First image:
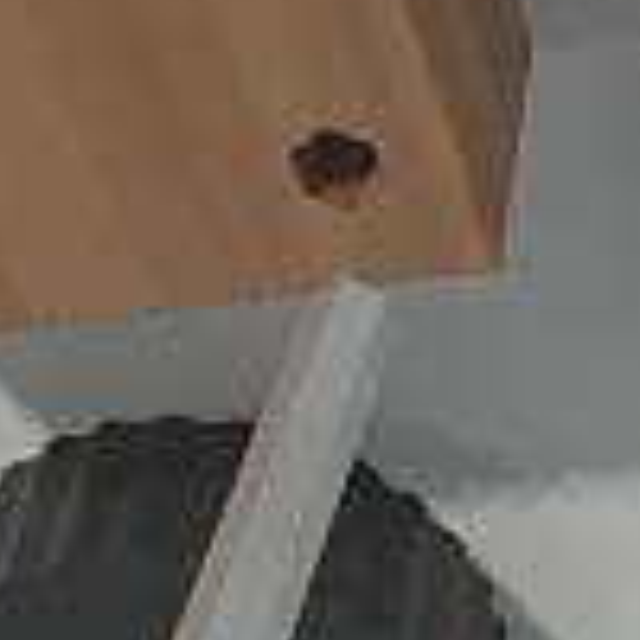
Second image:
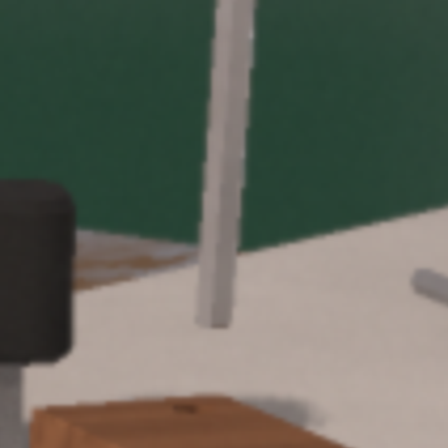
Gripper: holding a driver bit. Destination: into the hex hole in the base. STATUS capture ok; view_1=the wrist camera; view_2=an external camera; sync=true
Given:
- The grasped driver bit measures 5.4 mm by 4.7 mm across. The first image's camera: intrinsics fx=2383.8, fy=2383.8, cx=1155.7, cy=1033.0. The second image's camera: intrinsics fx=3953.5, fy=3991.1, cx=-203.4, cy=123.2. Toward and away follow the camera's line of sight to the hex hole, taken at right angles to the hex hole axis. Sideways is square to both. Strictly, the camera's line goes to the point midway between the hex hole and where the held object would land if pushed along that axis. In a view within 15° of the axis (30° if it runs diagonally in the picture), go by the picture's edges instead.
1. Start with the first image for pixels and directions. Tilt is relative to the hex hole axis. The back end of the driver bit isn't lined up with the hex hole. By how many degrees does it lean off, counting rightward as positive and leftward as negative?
-5°
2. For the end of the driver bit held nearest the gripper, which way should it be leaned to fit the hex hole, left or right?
right
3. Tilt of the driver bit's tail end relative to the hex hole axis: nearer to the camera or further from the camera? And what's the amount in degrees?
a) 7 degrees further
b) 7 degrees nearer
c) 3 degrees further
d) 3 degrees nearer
c
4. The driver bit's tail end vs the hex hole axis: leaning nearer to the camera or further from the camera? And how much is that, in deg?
3 degrees further
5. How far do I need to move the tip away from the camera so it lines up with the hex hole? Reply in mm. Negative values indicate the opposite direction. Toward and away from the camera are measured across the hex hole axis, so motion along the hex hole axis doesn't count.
-2.2
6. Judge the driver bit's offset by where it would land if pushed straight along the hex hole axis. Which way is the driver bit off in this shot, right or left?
It's off to the right.
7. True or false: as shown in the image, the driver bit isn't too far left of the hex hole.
True
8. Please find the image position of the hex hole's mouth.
(340, 173)
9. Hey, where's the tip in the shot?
(355, 311)
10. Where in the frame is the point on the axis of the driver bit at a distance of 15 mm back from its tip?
(299, 460)
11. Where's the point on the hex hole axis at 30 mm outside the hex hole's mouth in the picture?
(274, 457)
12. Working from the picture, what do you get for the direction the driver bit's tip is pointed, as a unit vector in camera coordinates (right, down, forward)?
[0.00, -0.77, 0.64]
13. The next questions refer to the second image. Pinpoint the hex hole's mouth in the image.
(194, 408)
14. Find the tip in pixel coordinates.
(213, 323)
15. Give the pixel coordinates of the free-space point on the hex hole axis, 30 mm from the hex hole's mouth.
(199, 185)
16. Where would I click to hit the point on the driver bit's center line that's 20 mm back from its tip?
(223, 177)
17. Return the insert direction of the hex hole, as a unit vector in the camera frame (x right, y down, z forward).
[-0.01, 0.99, 0.14]
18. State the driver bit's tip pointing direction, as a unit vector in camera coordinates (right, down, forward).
[-0.04, 0.97, 0.23]
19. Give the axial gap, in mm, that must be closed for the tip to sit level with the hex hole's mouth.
11.0 mm
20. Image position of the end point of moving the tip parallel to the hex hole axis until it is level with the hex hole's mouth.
(211, 405)
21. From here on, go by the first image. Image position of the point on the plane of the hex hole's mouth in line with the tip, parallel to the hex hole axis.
(375, 215)
